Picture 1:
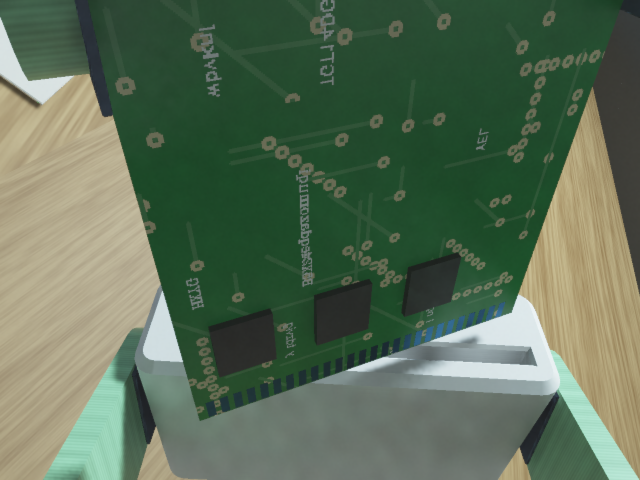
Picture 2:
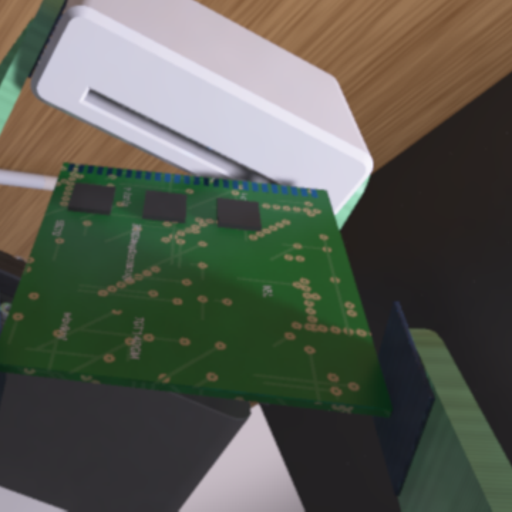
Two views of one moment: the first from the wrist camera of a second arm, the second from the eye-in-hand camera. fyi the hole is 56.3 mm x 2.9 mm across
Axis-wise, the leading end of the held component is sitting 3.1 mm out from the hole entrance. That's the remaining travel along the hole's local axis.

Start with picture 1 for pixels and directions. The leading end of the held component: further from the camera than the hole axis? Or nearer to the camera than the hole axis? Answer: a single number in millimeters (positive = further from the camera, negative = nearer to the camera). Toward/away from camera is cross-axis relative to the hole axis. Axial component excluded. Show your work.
Picture 1: leading end at [367, 358], hole at [366, 347]
Picture 2: leading end at [193, 178], hole at [206, 155]
Let g be the gap along the axis, d the offset away from picture 1's camera, and s the offset to the right in picture 1
s ≈ 0.5 mm
In picture 1 it looks -1.8 mm out along the axis: 0.6 g + 0.8 d = -1.8
In picture 2 it looks 4.6 mm out along the axis: 0.5 g - 0.61 d + 0.62 s = 4.6
Solving: g = 3.0 mm, d = -4.5 mm
=> -4.5

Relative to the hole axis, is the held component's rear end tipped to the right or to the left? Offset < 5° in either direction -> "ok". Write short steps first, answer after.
Leading end at [367, 358]
50 mm back along its center line: [398, 43]
If it were straight, that would be at [427, 50]
The difference has a component of 30.1 px to the left
At about 10.45 px/mm, that's 30.1 / 10.45 = 2.9 mm
Its rear end leans asin(2.9 / 50) = 3° that way, so its leading end points to the right
=> ok

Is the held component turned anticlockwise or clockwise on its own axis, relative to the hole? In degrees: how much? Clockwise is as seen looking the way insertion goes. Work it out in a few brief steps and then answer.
Across its leading end, its midline runs from [203, 415] to [504, 311]
Matched to the hole, that would run from [202, 355] to [536, 362]
So it's rolled about 24° anticlockwise
=> 24° anticlockwise

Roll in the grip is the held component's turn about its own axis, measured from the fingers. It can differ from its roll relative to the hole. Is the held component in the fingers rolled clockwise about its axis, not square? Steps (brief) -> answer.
Across its leading end, its midline runs from [203, 415] to [504, 311]
Square in the fingers, that would run from [206, 422] to [500, 306]
So it's rolled about 3° clockwise
=> Yes

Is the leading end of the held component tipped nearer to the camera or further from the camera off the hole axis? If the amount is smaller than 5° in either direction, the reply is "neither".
neither

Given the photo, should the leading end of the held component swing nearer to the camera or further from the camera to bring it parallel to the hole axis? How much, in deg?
1° further
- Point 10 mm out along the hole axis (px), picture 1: [374, 309]
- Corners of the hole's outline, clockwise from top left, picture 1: [204, 331], [528, 349], [533, 363], [201, 345]
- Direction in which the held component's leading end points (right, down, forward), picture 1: [0.01, 0.76, 0.65]
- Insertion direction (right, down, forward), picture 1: [-0.04, 0.74, 0.68]
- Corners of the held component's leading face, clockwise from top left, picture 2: [67, 161], [323, 188], [321, 195], [66, 168]
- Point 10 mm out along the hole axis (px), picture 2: [208, 180]
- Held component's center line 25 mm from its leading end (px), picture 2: [192, 245]
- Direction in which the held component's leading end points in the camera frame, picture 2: [0.09, -0.48, 0.87]
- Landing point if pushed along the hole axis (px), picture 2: [193, 171]
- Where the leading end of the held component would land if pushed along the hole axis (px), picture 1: [365, 370]
